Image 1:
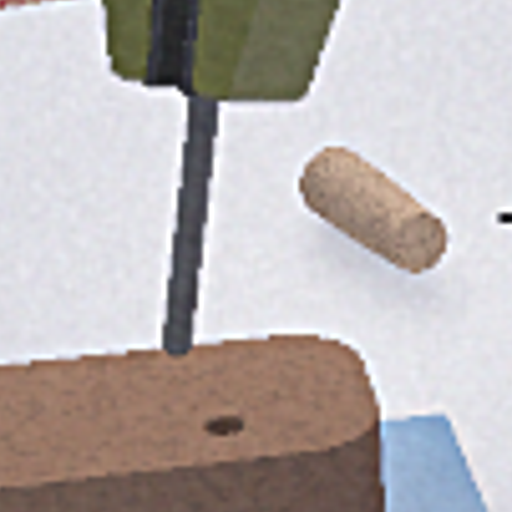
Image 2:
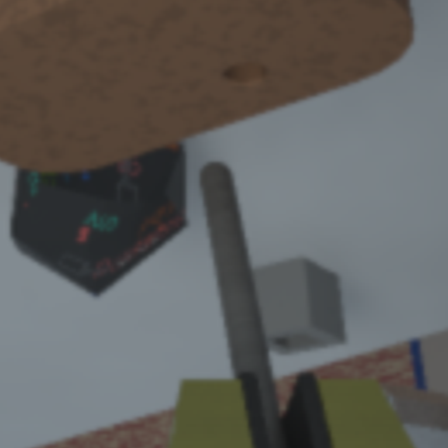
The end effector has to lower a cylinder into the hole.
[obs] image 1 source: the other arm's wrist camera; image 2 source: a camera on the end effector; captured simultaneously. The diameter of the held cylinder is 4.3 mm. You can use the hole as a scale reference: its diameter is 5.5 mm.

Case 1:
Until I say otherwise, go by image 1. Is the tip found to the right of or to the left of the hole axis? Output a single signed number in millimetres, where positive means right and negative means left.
-6
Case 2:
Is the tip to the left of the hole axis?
yes
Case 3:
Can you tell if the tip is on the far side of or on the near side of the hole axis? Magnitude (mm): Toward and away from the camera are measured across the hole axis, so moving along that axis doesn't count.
0 mm
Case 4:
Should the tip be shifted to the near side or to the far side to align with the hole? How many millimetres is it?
0 mm
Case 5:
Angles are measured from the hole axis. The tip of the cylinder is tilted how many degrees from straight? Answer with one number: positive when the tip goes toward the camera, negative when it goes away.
+12°
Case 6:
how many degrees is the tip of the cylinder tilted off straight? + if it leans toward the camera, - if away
+12°
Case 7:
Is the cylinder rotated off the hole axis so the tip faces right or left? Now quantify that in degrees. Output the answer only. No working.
12° left
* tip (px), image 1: x=175, y=357
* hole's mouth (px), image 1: x=225, y=424
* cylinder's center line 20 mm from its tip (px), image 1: x=191, y=213
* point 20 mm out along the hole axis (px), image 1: x=212, y=294
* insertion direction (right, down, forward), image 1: [0.02, 0.88, 0.47]
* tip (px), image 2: x=213, y=165
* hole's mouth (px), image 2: x=245, y=74
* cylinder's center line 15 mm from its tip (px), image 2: x=231, y=258
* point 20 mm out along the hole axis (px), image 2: x=258, y=216
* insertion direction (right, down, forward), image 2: [0.03, -0.88, 0.48]
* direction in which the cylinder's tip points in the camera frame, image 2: [0.00, -0.70, 0.71]
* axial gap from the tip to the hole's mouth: 11 mm
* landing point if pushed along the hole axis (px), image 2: x=208, y=89
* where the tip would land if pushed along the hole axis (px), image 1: x=183, y=430
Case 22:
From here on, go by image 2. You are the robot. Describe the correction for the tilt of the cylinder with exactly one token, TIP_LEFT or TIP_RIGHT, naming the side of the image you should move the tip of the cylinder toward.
TIP_RIGHT
